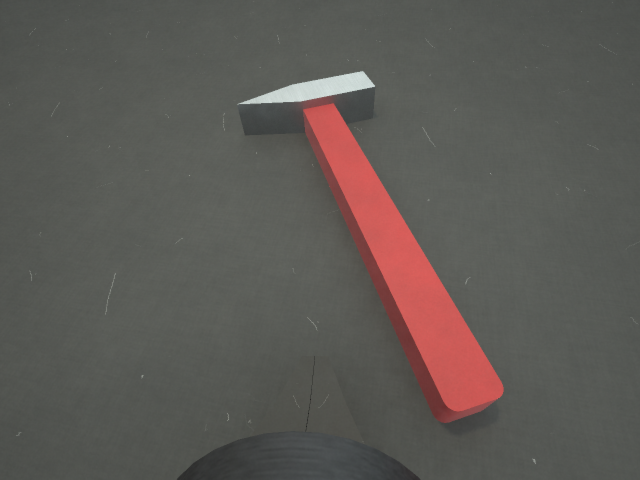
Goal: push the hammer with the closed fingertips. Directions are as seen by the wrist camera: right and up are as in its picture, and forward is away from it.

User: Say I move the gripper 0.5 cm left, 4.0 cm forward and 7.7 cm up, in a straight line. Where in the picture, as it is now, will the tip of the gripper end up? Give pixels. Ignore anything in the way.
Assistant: [306, 202]

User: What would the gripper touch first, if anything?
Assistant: Nothing

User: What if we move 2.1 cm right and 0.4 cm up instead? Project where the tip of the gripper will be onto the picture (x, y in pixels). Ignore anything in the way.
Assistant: [363, 355]

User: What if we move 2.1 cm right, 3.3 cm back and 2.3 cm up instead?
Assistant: [373, 332]

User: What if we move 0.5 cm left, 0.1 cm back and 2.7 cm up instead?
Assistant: [303, 303]

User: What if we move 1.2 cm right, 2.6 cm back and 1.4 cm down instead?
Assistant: [347, 426]

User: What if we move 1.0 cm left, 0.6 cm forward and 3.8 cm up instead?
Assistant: [295, 278]
